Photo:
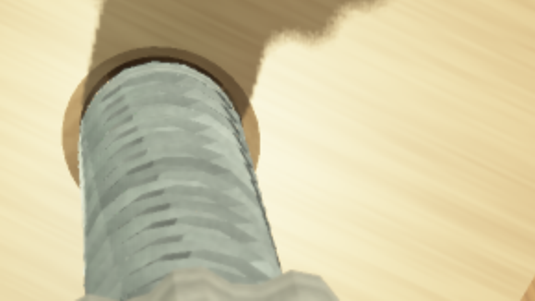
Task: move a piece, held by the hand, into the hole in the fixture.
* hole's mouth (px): (160, 140)
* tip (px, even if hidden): (159, 135)
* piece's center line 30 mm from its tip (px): (180, 262)
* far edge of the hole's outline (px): (154, 216)
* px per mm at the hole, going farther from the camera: 7.6
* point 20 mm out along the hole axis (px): (154, 217)
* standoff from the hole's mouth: 1.9 mm
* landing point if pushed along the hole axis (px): (160, 129)
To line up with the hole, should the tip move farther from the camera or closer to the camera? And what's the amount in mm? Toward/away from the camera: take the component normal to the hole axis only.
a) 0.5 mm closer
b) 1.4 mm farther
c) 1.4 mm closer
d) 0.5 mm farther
b
